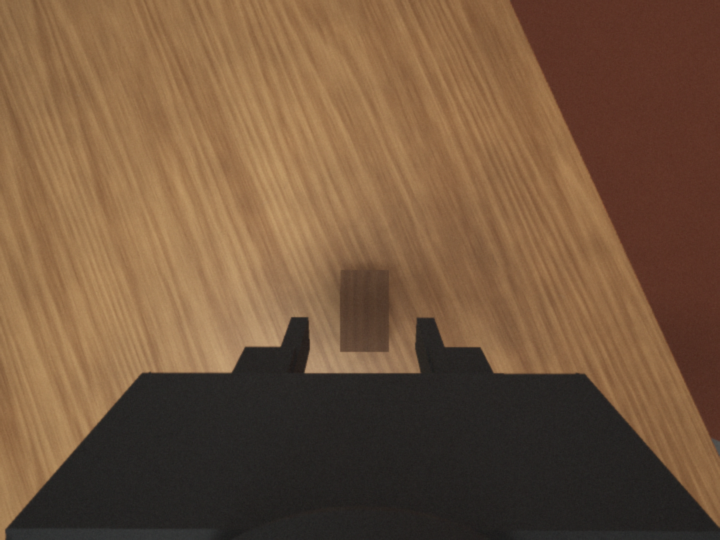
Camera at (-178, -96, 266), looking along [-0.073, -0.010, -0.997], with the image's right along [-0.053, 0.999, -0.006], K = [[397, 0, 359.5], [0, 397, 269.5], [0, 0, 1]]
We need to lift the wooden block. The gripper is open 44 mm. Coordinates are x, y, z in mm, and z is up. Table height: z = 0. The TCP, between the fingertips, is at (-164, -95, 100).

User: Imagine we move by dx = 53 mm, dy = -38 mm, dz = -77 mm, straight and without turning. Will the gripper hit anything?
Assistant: No.

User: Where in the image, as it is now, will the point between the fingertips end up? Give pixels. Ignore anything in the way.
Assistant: (295, 406)

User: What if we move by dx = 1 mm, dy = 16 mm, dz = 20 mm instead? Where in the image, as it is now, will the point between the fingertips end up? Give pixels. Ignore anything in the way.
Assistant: (405, 340)

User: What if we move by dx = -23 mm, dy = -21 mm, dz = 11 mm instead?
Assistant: (312, 271)

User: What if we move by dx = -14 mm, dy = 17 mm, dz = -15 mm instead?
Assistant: (401, 299)

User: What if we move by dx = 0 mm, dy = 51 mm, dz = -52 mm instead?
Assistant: (455, 329)

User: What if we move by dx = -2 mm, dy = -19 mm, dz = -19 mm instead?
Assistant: (322, 321)

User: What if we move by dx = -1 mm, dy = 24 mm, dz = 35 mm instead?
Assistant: (435, 340)

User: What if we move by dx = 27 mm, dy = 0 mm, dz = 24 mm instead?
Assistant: (358, 414)

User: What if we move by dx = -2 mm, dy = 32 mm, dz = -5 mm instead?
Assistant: (438, 331)
